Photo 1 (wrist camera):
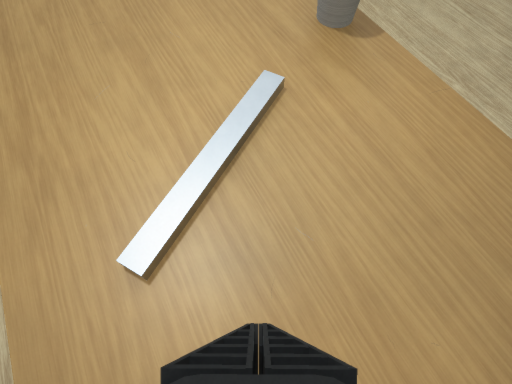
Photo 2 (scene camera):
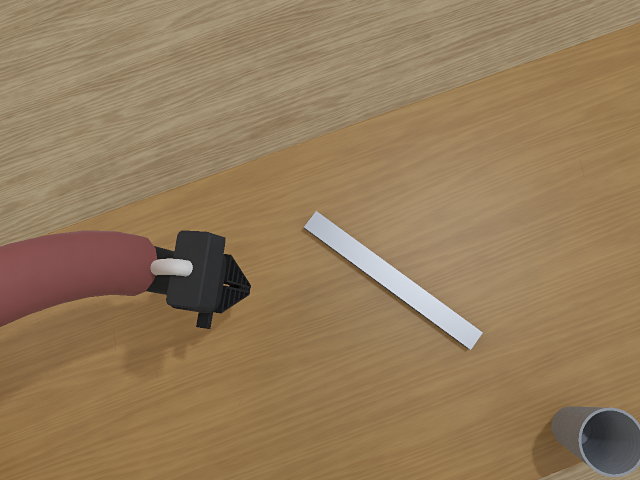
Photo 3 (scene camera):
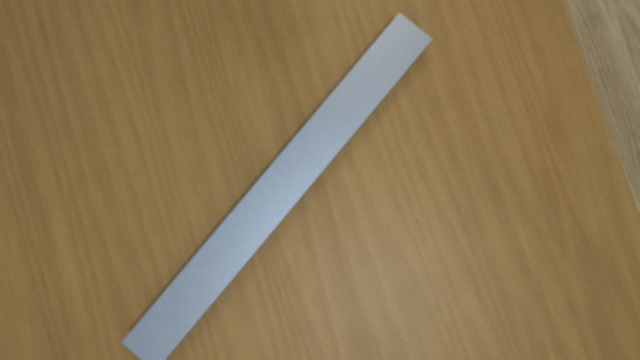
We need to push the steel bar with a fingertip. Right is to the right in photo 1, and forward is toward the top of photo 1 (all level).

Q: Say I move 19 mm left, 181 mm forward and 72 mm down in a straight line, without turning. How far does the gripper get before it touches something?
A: All the way
